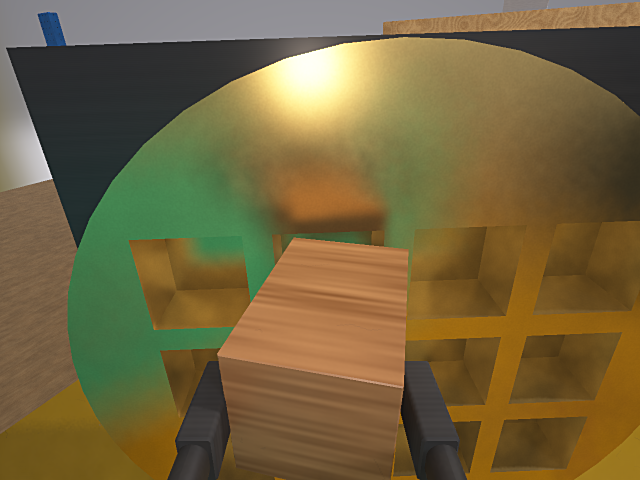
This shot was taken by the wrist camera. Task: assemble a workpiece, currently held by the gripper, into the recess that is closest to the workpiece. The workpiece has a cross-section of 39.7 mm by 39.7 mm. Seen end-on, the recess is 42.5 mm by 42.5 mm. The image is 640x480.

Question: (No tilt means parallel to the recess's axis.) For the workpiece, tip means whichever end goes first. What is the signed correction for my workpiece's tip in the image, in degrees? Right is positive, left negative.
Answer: -14°
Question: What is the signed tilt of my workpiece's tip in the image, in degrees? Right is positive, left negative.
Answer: 14°
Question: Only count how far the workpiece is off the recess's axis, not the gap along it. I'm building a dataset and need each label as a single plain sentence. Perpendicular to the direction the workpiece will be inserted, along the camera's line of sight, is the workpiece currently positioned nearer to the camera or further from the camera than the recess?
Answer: It is positioned nearer to the camera.
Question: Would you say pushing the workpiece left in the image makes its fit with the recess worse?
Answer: No
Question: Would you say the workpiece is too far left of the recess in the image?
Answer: No
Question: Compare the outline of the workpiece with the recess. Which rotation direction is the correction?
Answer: Counterclockwise
